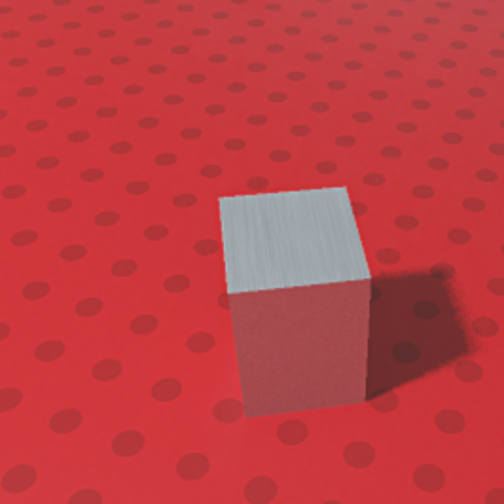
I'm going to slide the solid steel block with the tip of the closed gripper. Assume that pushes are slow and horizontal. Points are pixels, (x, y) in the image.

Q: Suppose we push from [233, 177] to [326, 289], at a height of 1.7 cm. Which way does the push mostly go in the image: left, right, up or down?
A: down

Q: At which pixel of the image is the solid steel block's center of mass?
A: [294, 304]

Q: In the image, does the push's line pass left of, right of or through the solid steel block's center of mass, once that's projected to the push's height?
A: Right of it

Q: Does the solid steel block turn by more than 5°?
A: Yes.
